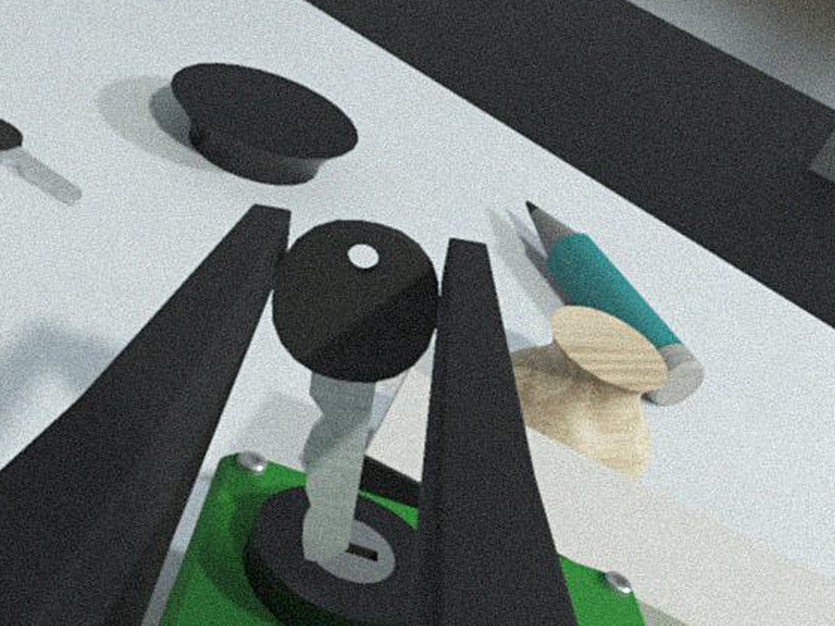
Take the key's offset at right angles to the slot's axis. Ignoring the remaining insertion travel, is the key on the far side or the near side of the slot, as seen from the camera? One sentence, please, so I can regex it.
It is on the near side.
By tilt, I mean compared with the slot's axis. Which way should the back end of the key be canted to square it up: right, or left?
It should be canted right.
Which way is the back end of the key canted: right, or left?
It's canted left.
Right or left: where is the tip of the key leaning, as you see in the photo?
right
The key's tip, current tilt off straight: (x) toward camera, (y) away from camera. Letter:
y
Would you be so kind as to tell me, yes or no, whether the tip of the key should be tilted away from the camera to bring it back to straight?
No
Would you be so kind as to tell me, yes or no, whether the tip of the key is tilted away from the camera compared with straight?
Yes
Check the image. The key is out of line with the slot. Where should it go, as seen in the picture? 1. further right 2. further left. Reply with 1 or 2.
1
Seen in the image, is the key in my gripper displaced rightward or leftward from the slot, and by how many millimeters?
Leftward, 4.1 mm
